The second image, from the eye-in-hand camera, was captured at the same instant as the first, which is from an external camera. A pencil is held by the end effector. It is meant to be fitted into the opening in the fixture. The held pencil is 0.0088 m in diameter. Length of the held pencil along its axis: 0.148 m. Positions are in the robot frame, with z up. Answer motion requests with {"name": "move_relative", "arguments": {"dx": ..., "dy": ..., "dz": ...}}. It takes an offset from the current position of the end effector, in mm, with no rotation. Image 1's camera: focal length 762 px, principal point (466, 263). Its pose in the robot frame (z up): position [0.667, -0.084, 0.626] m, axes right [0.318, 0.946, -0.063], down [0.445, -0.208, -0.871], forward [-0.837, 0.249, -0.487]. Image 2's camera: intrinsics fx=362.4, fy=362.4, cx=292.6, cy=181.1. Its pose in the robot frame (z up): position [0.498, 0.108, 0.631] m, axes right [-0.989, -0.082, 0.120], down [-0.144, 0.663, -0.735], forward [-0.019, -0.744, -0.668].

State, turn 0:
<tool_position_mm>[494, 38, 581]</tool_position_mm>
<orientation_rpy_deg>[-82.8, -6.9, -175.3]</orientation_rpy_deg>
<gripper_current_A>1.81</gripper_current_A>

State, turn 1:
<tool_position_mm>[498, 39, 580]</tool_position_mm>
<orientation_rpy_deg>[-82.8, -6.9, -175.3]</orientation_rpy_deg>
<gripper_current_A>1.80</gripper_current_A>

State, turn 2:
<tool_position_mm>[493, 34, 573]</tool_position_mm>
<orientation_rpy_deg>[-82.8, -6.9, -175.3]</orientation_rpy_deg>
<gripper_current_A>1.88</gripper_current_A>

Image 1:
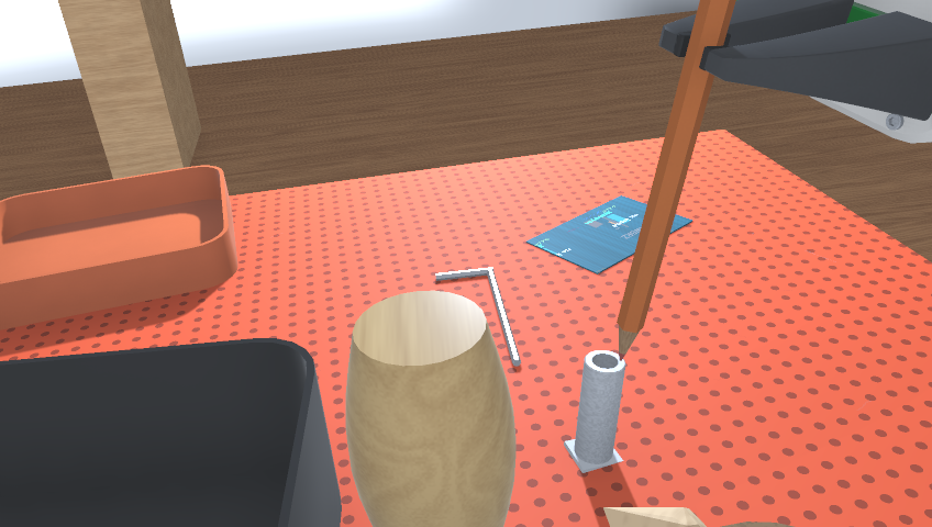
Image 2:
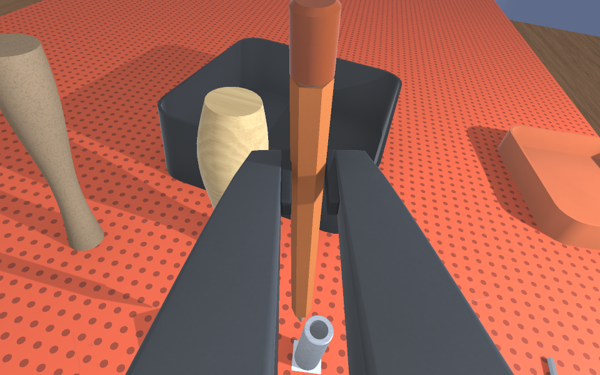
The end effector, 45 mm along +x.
{"name": "move_relative", "arguments": {"dx": 45, "dy": 0, "dz": 0}}

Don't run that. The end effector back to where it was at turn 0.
{"name": "move_relative", "arguments": {"dx": 1, "dy": 4, "dz": 8}}

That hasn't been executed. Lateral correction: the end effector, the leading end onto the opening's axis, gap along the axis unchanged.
{"name": "move_relative", "arguments": {"dx": -10, "dy": 0, "dz": 0}}
